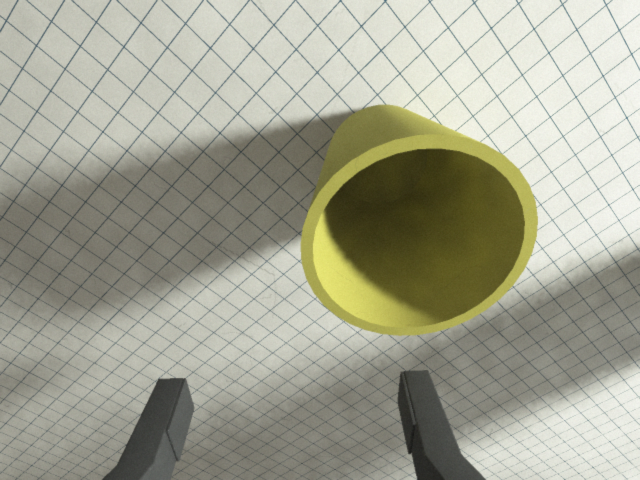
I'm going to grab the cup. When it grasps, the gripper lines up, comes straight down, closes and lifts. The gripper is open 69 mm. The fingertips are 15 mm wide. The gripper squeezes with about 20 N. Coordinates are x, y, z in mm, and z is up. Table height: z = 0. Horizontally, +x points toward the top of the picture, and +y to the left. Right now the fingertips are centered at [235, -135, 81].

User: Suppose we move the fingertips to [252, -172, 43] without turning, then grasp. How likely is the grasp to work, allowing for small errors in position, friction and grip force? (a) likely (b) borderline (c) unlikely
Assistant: c

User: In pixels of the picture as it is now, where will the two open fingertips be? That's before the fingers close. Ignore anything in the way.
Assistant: [303, 279] and [480, 274]
